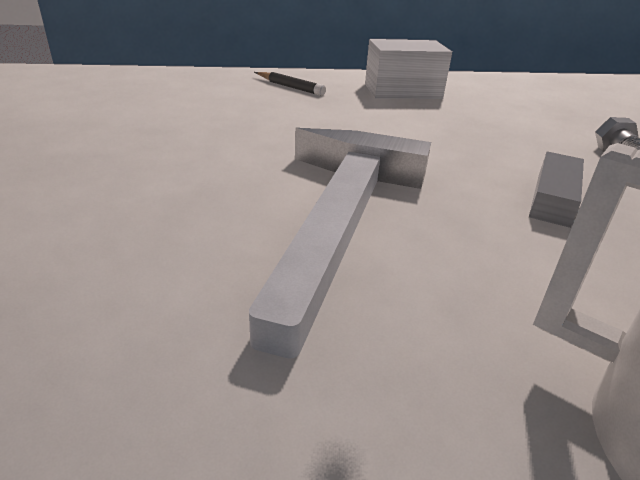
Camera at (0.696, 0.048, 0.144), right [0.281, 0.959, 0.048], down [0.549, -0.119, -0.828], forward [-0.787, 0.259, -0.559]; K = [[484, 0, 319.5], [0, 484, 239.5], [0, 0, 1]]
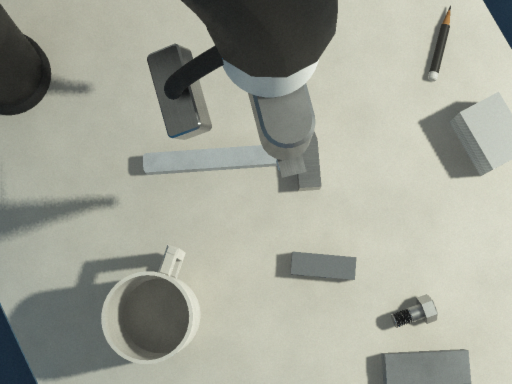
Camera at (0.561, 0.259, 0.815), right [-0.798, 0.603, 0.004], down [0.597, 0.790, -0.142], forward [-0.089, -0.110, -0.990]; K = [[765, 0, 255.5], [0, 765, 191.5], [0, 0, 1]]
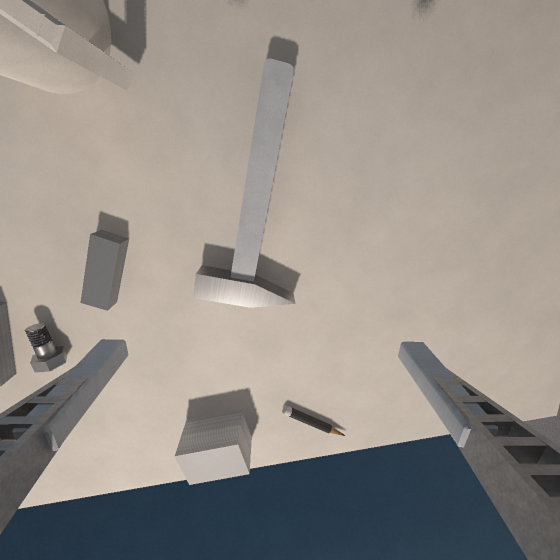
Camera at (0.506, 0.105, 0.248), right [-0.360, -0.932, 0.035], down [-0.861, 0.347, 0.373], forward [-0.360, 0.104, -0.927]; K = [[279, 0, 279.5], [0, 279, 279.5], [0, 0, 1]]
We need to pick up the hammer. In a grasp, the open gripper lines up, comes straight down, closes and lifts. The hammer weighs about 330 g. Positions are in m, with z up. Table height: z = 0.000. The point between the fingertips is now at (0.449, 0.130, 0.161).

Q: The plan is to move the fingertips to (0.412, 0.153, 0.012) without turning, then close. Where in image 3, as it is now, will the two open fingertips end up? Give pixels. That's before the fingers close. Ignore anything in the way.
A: (204, 289) and (313, 291)

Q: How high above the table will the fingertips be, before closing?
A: 0.012 m

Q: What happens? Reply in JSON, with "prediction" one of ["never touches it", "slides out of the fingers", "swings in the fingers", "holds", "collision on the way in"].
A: {"prediction": "collision on the way in"}

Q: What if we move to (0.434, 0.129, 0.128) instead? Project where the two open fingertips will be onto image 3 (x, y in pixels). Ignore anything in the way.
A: (175, 330) and (377, 332)

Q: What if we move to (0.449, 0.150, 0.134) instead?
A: (115, 327) and (332, 329)
